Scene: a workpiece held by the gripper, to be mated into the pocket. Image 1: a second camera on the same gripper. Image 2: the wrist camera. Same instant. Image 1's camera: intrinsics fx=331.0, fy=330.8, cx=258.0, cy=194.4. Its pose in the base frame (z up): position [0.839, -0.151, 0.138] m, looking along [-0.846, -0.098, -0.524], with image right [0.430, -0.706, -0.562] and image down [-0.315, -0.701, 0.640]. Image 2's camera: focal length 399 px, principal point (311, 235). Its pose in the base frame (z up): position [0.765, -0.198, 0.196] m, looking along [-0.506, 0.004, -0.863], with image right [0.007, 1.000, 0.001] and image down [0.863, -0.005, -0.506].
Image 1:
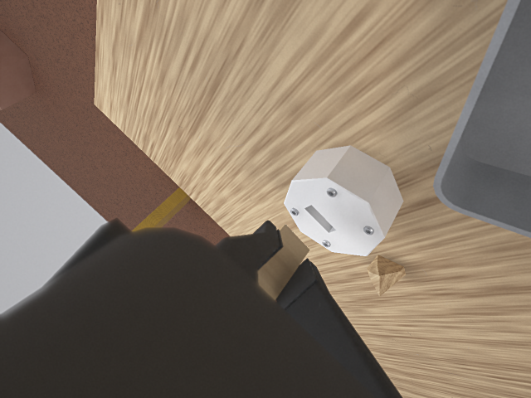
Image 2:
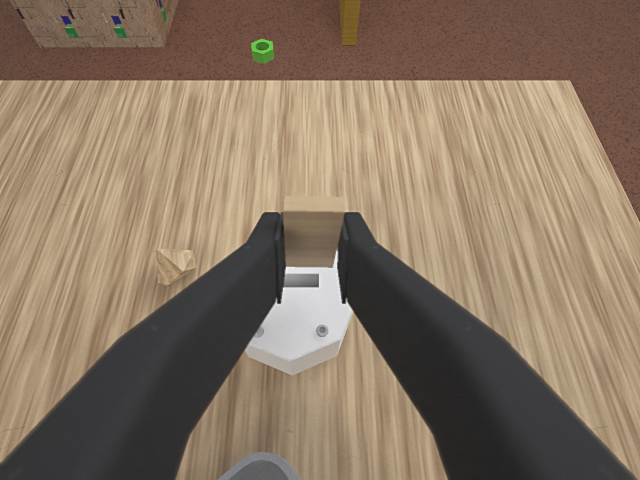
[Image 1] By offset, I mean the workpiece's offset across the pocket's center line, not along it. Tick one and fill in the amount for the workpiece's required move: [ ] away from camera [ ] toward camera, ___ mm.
Away from camera, 3 mm
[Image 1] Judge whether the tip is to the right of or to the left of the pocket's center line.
Left
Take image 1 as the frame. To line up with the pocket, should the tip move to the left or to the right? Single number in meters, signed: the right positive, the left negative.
0.005
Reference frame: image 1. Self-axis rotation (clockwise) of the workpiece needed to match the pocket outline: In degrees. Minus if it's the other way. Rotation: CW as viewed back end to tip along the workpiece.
0
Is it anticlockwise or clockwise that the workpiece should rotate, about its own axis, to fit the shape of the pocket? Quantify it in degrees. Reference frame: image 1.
0°
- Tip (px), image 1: (294, 237)
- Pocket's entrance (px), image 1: (320, 219)
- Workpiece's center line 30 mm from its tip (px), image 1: (263, 280)
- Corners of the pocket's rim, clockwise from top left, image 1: (304, 208), (311, 204), (336, 230), (328, 232)
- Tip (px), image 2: (309, 261)
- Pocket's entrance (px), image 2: (296, 280)
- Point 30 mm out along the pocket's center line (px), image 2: (294, 249)
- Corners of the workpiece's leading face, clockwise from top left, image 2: (286, 254), (332, 255), (332, 268), (285, 267)
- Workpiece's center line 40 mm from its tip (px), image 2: (313, 209)
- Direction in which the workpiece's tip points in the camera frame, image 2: [-0.04, 0.47, 0.88]
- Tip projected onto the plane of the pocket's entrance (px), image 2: (309, 281)
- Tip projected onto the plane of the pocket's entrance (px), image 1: (313, 211)
